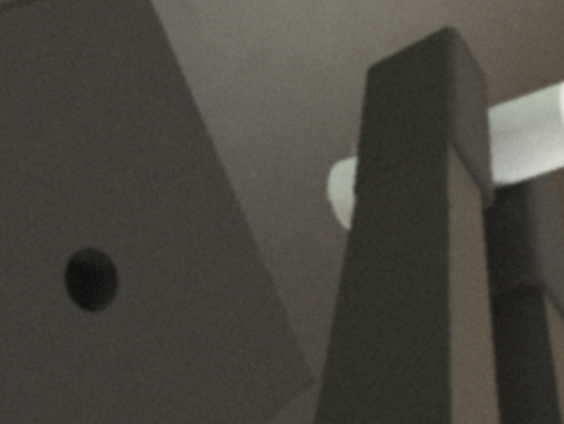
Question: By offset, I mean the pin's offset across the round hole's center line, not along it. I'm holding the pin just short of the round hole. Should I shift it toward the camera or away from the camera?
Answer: I should shift it away from the camera.

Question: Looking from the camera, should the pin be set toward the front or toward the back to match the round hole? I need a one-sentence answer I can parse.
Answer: It should be set toward the back.

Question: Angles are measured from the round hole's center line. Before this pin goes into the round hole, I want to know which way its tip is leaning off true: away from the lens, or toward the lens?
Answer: Toward the lens

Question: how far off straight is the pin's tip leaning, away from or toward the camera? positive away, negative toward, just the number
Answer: -11°

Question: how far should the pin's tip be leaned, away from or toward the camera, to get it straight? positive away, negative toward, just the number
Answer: +11°

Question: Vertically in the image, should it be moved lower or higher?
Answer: Higher
